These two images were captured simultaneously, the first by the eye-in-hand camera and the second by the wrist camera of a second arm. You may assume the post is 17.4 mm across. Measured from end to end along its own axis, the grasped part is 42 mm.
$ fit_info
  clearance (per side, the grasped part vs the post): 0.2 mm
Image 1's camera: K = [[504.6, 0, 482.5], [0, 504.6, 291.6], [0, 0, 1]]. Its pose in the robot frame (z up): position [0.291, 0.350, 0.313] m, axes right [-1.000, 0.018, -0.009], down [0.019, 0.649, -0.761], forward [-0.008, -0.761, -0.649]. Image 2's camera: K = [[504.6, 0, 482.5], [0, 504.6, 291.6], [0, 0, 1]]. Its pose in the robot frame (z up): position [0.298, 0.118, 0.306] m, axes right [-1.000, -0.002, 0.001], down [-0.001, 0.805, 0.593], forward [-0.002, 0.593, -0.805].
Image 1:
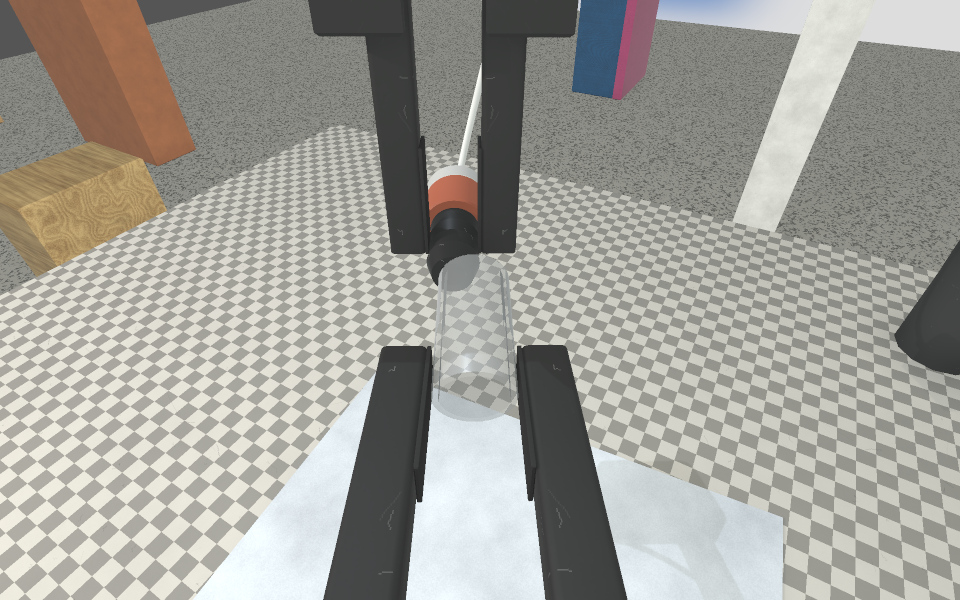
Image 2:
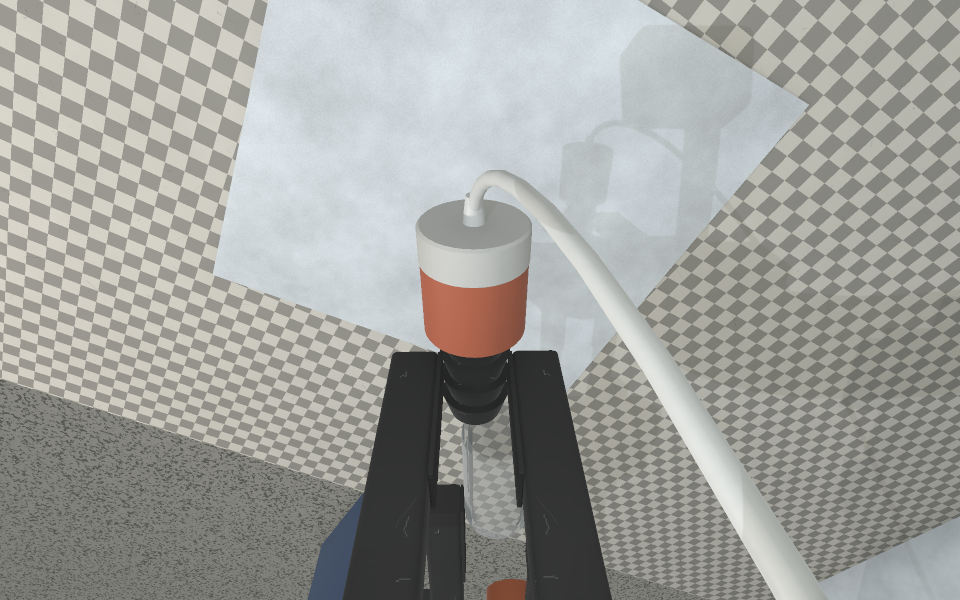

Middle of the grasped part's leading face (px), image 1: [473, 280]
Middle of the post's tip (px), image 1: [452, 274]
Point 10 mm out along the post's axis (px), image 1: [451, 294]
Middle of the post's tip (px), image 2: [475, 405]
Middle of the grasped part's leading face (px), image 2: [500, 431]
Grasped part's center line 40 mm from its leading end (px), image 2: [497, 503]
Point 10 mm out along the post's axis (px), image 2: [475, 430]
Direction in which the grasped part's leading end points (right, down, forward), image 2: [0.00, -0.76, -0.65]
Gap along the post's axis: 7.2 mm
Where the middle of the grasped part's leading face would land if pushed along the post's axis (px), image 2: [500, 413]
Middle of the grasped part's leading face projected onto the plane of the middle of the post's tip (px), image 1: [473, 266]
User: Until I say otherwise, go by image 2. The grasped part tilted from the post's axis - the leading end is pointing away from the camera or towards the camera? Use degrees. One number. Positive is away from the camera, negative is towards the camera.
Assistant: -6
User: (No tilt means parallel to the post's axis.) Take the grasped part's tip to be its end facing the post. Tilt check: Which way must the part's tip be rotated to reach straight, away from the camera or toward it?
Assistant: The tip must be rotated 6° away from the camera.
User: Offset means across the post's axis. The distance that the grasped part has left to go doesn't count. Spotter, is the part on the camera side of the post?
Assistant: Yes
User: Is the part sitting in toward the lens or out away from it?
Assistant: in
